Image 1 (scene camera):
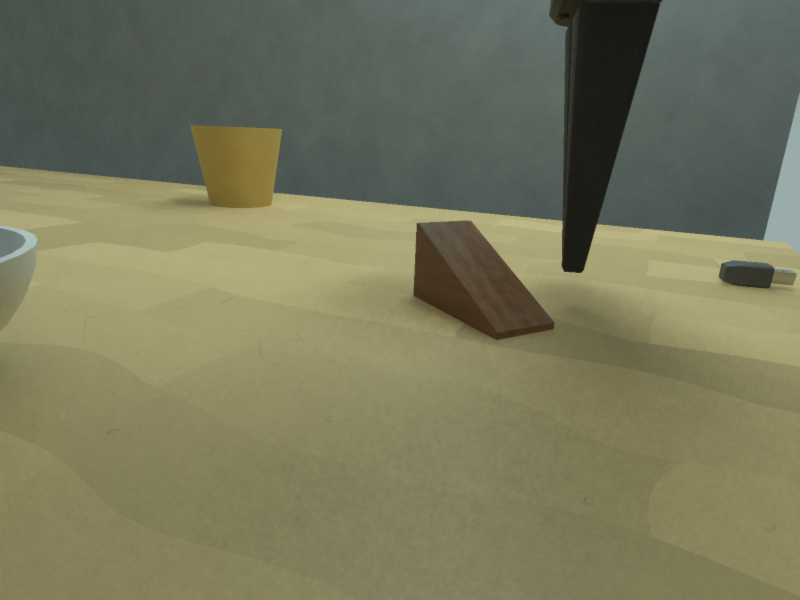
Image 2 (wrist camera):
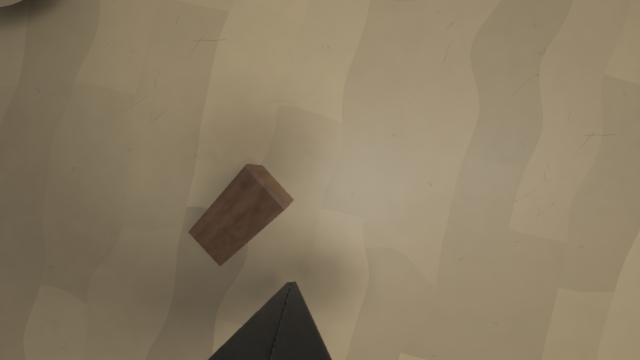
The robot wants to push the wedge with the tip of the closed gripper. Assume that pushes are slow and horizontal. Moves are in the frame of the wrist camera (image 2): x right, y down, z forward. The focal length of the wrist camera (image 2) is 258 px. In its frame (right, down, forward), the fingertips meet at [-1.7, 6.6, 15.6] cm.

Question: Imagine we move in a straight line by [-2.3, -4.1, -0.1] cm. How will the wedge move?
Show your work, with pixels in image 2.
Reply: The push goes from [292, 288] to [253, 220].
In image 2, it goes mostly up.
The center of mass is at [247, 208].
The push's line passes through the center of mass.
Pushing up, through the center of mass, slides it with almost no turn.
Answer: It slides along with almost no turn.

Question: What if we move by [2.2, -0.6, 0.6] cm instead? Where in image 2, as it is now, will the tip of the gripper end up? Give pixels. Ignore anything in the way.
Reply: [328, 275]

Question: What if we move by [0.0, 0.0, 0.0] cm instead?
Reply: [291, 288]
